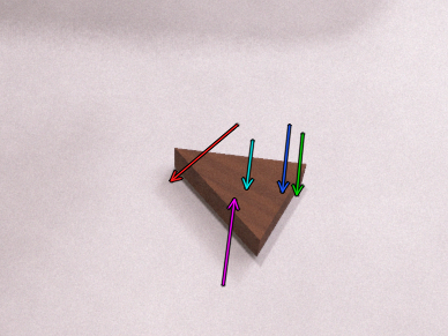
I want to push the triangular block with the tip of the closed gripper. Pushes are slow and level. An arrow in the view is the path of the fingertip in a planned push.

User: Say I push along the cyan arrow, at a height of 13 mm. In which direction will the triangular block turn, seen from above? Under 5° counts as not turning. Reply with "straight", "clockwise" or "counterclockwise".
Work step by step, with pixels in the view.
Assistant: The push goes from [252, 140] to [246, 188].
In the view, it goes mostly down.
The center of mass is at [245, 192].
The push's line passes through the center of mass.
Pushing down, through the center of mass, slides it with almost no turn.
Answer: straight
